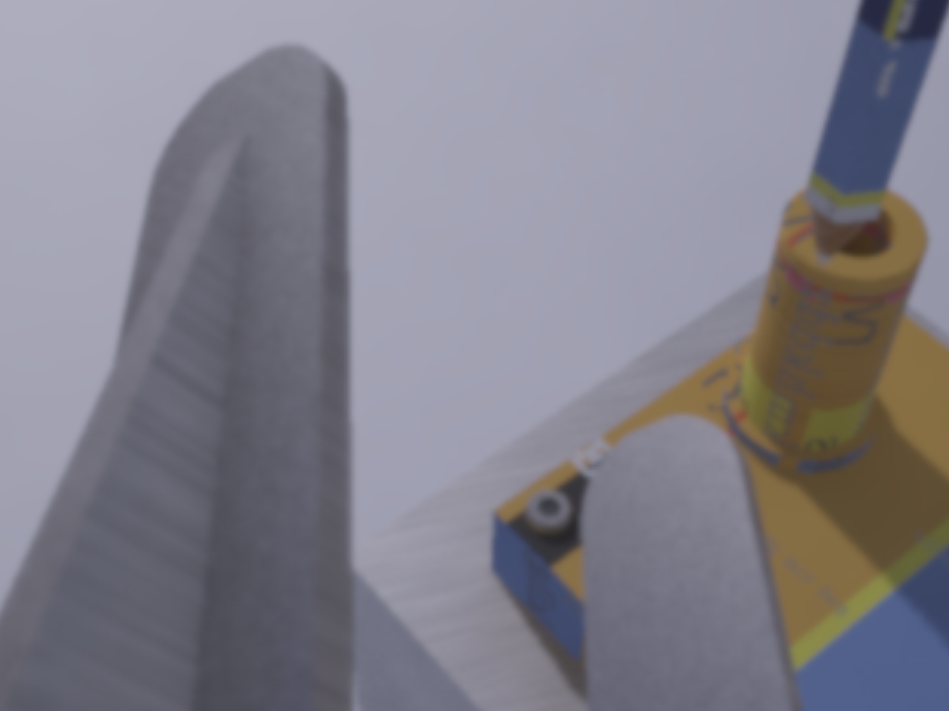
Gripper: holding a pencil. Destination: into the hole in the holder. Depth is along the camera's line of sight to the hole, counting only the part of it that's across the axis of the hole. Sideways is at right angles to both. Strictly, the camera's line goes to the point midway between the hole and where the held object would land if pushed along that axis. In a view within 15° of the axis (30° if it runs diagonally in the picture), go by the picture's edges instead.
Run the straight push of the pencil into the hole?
No. Shift the pencil 0.003 m right and 0.010 m farther from the camera. Then push it straight in.

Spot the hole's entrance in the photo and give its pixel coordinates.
(855, 227)

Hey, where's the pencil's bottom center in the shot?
(822, 263)

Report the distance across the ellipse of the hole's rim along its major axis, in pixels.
85

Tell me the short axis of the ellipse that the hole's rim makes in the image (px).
58

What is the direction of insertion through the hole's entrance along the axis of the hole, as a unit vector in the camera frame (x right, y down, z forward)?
[0.01, 0.63, 0.78]

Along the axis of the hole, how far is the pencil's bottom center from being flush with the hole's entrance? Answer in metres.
0.002 m

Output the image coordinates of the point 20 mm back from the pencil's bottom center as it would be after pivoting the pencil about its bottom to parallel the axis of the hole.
(856, 144)

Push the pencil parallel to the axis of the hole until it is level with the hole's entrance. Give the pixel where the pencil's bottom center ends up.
(818, 276)
